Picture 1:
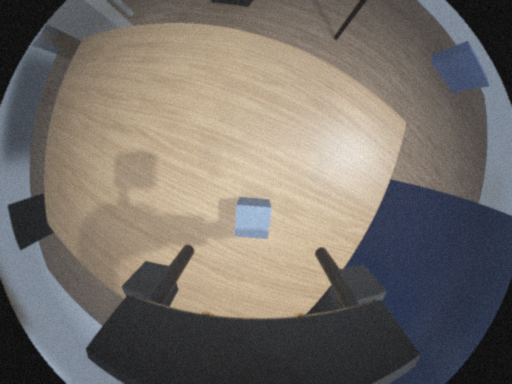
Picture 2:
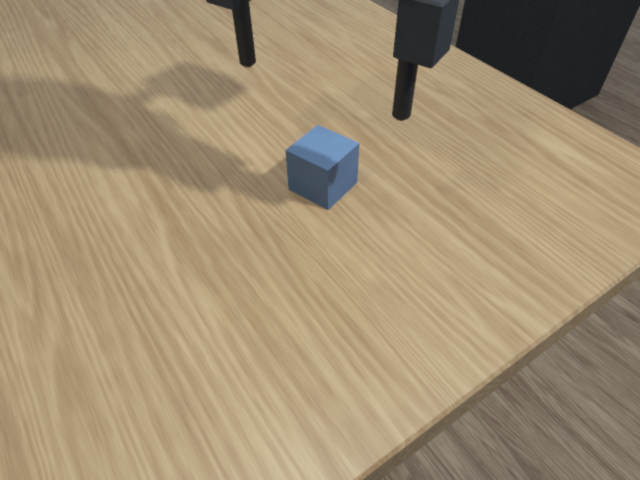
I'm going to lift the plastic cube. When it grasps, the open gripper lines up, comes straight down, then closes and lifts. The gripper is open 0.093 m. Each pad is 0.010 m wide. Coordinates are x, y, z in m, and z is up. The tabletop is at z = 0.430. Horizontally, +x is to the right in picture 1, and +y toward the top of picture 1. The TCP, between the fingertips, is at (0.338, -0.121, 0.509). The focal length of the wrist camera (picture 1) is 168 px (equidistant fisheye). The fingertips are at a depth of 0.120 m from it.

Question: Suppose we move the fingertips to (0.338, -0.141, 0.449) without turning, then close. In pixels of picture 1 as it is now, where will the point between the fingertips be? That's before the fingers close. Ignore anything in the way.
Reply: (254, 239)

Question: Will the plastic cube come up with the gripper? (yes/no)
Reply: no

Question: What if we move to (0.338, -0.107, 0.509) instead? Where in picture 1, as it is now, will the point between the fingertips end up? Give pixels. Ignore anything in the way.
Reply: (254, 236)

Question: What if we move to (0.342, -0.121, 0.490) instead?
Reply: (259, 241)

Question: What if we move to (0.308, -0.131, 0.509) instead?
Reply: (216, 261)

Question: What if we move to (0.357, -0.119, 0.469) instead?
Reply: (273, 228)
